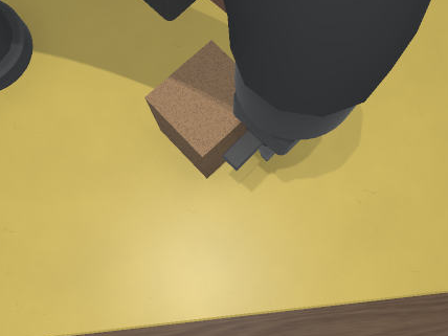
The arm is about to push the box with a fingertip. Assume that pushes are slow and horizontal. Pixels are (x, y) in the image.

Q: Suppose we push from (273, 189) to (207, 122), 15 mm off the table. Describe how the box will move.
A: It slides along with almost no turn.
